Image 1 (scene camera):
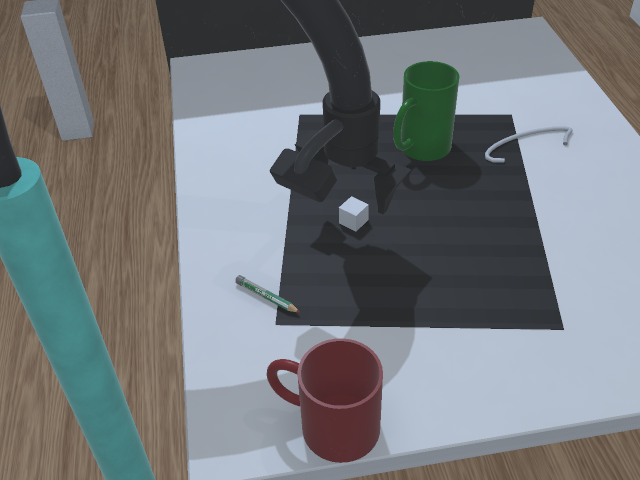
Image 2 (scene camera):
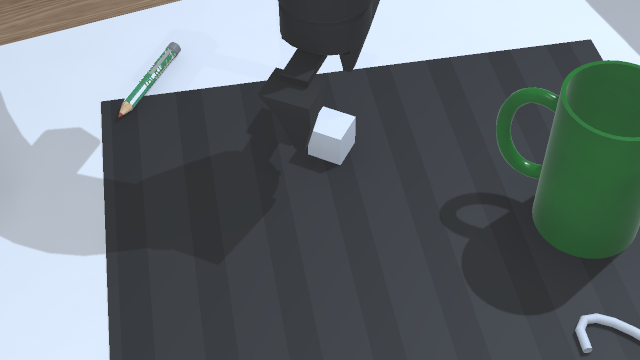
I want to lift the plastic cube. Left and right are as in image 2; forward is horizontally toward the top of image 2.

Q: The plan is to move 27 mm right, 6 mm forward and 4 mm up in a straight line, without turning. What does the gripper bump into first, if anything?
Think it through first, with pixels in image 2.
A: Path of the gripper's tip: (326, 106) to (365, 95)
Height above the table: 40 mm to 44 mm
Nothing is in the way.
Answer: Nothing
